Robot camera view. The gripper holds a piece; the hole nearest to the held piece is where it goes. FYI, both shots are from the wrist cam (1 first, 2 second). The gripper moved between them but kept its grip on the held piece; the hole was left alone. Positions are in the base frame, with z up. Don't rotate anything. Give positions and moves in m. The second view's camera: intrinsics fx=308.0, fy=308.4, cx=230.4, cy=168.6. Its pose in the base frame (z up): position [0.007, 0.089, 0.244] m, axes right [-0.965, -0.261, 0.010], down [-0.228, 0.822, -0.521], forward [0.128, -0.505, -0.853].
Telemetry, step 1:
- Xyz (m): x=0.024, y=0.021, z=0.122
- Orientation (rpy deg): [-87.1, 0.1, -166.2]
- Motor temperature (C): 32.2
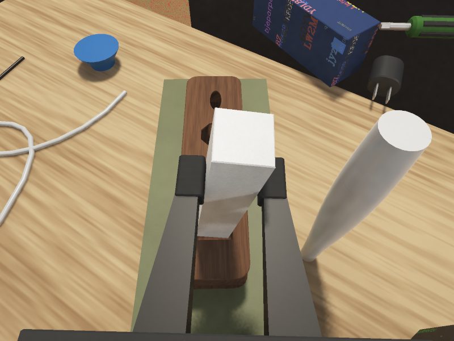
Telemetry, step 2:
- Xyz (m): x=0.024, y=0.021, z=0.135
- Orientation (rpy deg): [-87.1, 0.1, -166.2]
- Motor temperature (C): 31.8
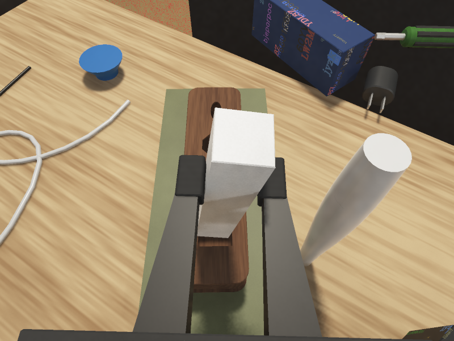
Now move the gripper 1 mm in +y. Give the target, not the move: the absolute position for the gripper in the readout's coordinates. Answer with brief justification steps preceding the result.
Now at x=0.024, y=0.021, z=0.135
Move by x=0.000, y=0.001, z=0.000
x: 0.024 + 0.000 = 0.024
y: 0.021 + 0.001 = 0.022
z: 0.135 + 0.000 = 0.135
So: x=0.024, y=0.022, z=0.135
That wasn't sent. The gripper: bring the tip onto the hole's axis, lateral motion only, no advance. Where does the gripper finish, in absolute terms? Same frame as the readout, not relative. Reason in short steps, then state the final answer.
Now at x=0.024, y=0.021, z=0.135
Move by x=-0.001, y=-0.001, z=0.000
x: 0.024 - 0.001 = 0.023
y: 0.021 - 0.001 = 0.020
z: 0.135 + 0.000 = 0.135
So: x=0.023, y=0.020, z=0.135
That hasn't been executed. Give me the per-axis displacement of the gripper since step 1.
x=0.000, y=0.000, z=0.013
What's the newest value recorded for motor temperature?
31.8 C
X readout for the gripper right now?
0.024
